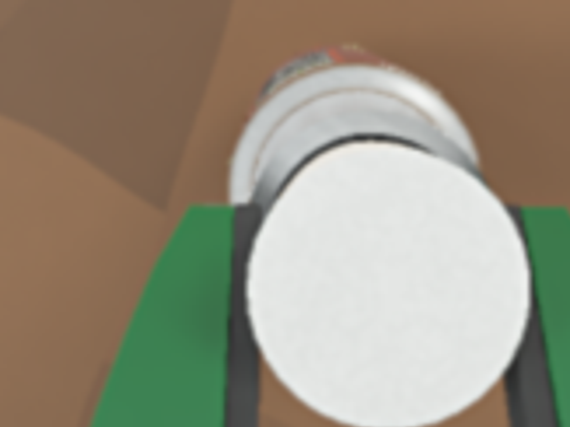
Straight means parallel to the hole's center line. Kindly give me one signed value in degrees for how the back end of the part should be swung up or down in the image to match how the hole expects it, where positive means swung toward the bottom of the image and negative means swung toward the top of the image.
+2°
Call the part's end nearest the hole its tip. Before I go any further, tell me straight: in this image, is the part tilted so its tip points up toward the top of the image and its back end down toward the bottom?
No
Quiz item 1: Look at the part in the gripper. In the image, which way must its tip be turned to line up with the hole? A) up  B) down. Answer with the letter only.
A
